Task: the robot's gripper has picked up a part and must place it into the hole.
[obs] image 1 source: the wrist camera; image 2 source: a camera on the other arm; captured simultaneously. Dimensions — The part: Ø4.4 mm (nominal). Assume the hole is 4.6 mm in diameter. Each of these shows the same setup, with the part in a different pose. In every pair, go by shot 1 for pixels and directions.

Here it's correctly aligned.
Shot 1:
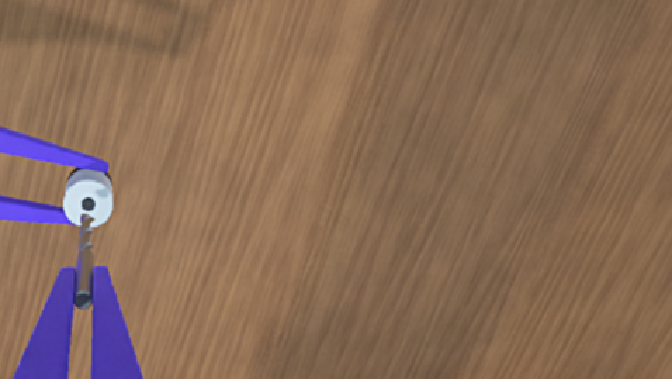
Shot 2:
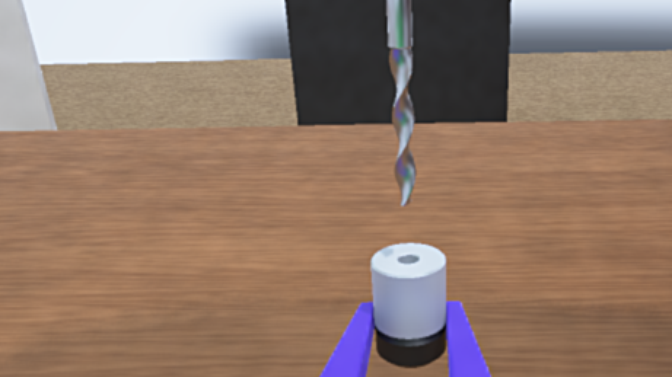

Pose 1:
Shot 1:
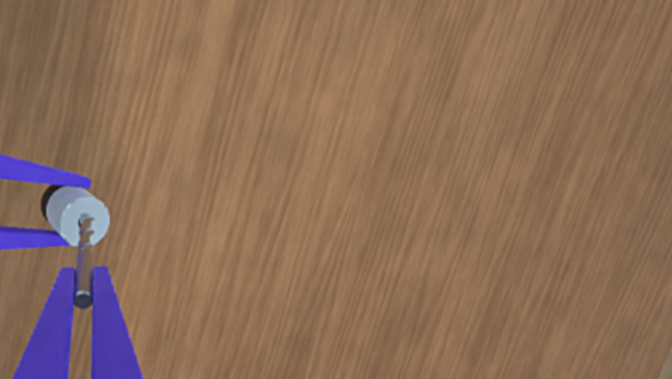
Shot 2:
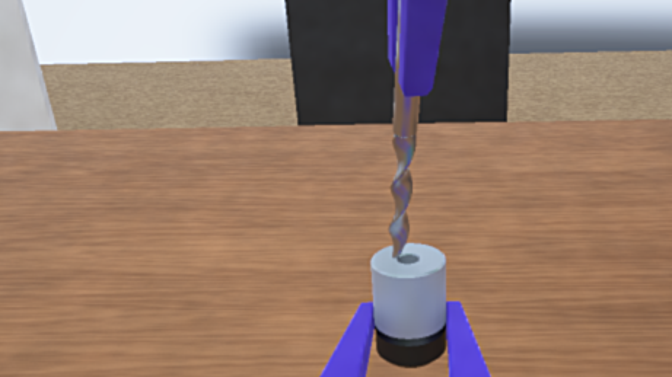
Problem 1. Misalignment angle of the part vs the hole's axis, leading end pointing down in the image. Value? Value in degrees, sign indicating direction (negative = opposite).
-1

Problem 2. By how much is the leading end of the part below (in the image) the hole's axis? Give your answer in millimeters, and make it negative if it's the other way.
-2.3

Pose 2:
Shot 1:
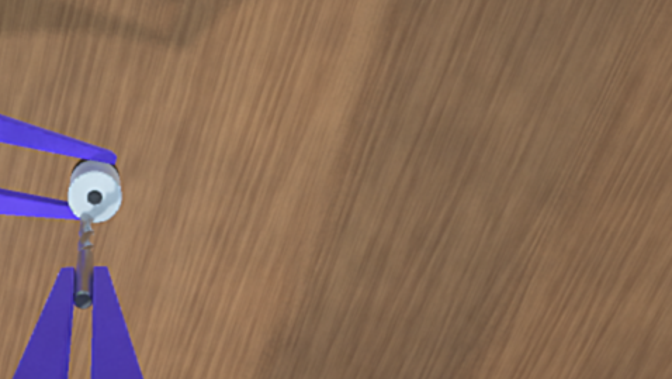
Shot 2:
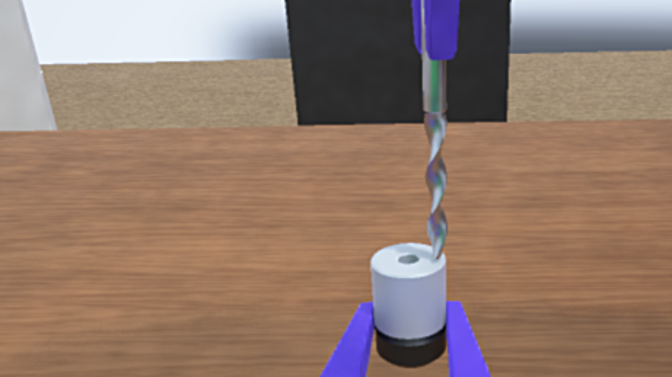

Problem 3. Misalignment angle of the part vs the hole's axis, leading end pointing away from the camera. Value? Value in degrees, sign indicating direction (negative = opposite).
0

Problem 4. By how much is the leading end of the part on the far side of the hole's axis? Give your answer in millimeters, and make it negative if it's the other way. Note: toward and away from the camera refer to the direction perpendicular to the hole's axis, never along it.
6.0

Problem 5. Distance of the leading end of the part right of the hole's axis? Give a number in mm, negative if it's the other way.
-1.9

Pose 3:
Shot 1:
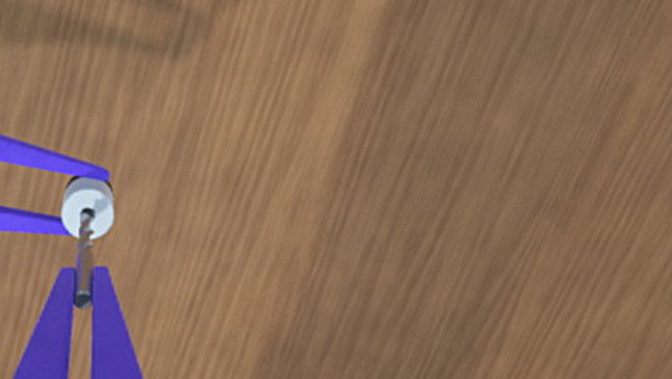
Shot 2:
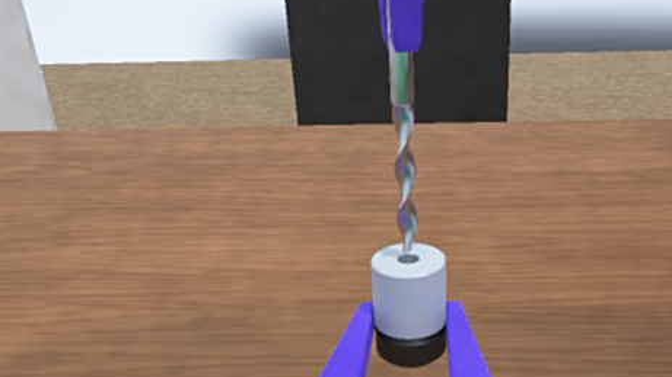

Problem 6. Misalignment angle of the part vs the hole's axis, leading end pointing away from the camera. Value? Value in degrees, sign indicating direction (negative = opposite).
0

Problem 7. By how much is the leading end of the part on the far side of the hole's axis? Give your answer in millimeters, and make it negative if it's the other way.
0.0

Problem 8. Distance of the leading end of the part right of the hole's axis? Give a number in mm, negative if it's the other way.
-0.1

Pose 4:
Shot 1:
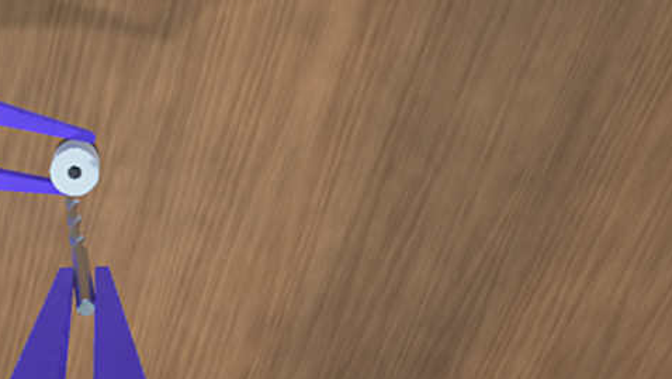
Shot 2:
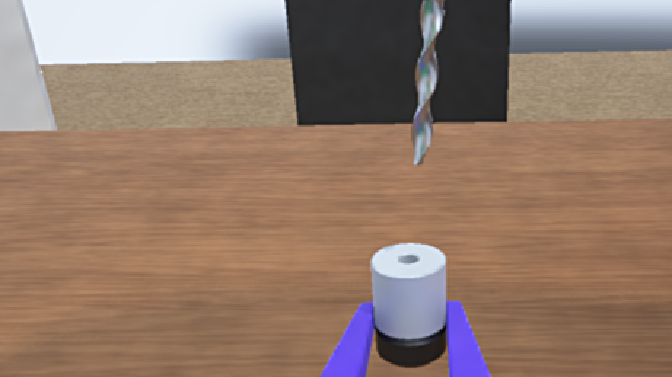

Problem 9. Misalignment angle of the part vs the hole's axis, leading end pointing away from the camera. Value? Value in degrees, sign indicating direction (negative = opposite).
-7

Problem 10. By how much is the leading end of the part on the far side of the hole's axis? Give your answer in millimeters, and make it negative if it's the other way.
2.9

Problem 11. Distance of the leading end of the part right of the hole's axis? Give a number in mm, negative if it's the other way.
0.6

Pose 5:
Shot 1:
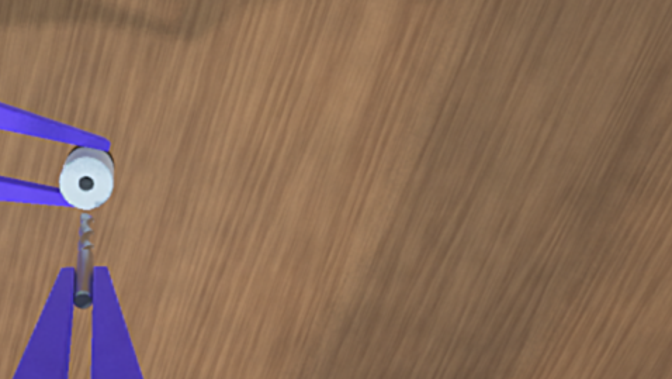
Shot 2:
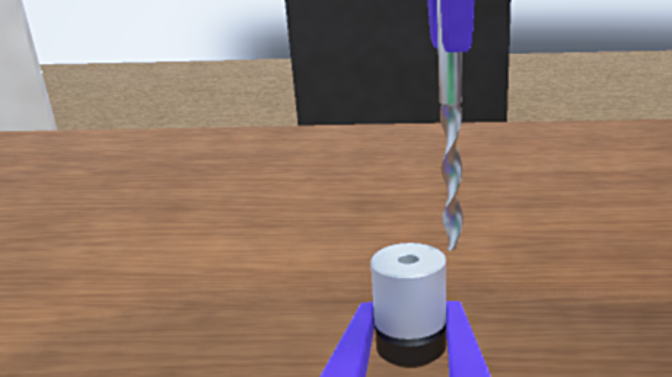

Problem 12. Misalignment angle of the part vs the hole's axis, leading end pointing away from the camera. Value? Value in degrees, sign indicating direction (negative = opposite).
0

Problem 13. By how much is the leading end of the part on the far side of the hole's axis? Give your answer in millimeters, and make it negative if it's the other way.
9.8

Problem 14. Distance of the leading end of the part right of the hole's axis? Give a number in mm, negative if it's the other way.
2.3
